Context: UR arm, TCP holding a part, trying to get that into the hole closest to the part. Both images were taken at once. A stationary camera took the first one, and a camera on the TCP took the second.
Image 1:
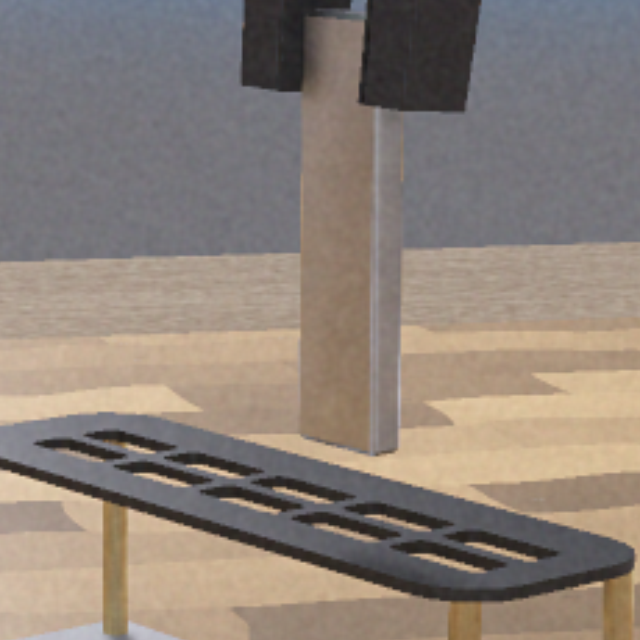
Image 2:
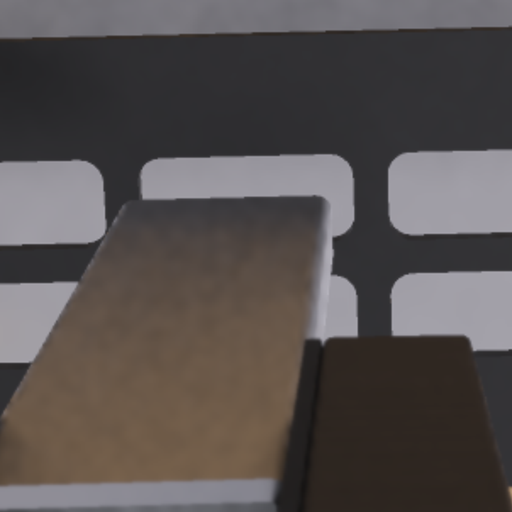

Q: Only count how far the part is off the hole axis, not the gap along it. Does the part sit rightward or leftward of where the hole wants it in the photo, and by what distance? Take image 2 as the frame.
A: Leftward, 1 mm

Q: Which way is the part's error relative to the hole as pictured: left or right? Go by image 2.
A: Left

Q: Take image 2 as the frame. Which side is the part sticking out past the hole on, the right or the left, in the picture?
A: left
